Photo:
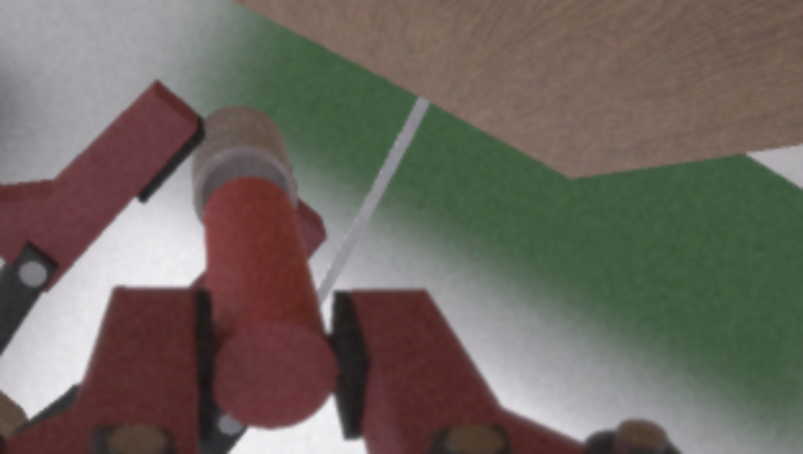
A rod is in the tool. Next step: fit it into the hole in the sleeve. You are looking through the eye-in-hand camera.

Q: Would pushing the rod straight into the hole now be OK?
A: Yes. It's lined up and straight, so slide it straight in.
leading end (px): (249, 219)
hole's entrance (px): (245, 197)
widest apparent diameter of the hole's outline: 89 px
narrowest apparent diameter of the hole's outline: 83 px
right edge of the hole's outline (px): (289, 190)
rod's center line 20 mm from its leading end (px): (258, 277)
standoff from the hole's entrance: 9.4 mm
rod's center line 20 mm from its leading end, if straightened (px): (258, 277)
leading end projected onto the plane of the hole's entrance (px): (245, 197)
